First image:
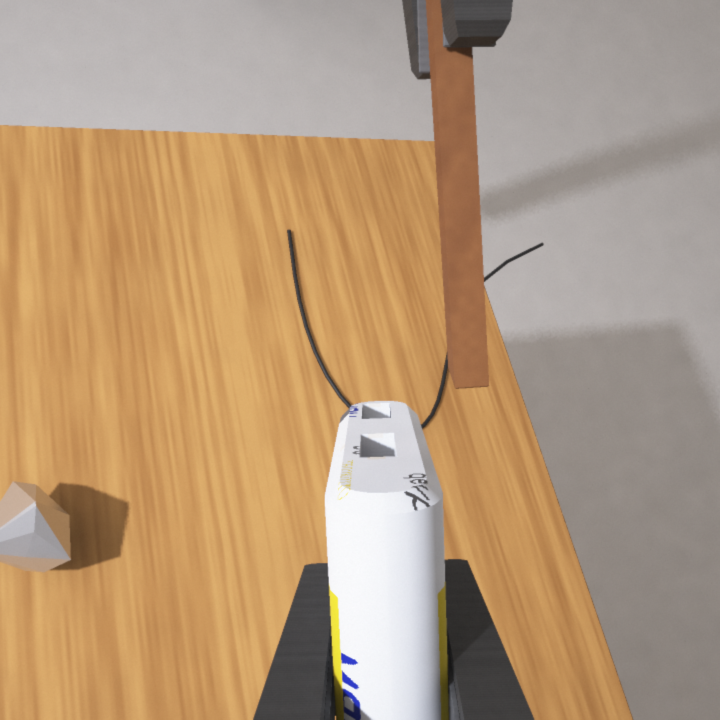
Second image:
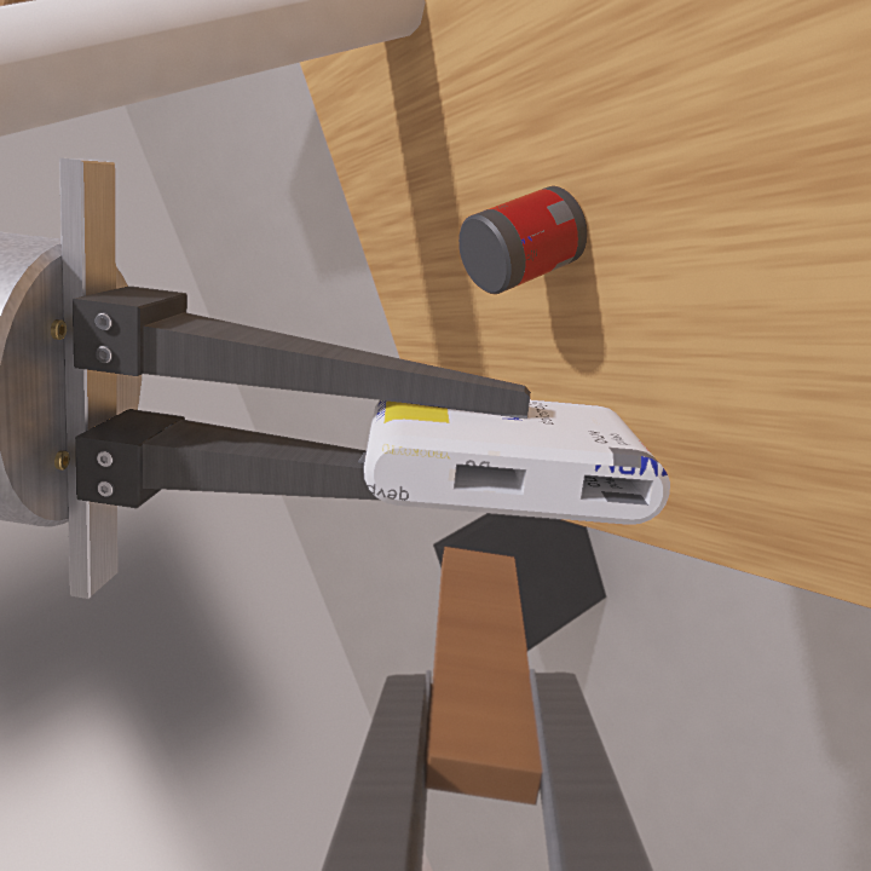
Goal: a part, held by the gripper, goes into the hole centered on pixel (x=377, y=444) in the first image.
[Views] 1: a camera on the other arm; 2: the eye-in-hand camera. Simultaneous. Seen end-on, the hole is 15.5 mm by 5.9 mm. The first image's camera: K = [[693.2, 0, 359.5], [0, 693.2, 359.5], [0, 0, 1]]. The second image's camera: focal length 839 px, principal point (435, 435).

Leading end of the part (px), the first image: (467, 377)
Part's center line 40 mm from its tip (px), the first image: (452, 119)
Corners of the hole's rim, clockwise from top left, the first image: (360, 434), (393, 433), (397, 456), (359, 457)
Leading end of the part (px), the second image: (477, 562)
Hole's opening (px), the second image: (489, 479)
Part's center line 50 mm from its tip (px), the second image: (480, 691)
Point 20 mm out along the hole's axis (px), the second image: (498, 514)
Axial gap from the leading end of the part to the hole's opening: 0.0111 m
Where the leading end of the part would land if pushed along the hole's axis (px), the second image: (474, 541)
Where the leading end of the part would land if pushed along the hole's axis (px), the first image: (468, 443)

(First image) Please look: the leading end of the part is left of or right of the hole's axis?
Right

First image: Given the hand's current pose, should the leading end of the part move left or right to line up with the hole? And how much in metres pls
Left, 0.0150 m

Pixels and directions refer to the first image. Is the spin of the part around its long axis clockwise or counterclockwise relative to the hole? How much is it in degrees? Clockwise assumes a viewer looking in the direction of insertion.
Clockwise, 3 degrees

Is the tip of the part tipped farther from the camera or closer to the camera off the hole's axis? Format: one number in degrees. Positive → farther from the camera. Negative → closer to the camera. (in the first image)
4

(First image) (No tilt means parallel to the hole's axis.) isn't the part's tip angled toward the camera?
no

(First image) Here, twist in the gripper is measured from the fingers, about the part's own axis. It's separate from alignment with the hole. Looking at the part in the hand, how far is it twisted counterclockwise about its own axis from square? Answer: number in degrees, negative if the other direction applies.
-10

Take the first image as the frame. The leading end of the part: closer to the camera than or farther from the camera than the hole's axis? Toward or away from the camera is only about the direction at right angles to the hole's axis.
Closer

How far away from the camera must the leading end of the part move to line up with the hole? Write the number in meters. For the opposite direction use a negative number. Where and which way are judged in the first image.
0.0008

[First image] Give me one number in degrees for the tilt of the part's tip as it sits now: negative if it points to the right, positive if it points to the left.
-2°

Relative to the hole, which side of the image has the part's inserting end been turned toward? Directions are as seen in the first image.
Right

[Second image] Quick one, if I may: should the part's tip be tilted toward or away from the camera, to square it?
Toward

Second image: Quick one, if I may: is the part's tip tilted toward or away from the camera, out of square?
Away
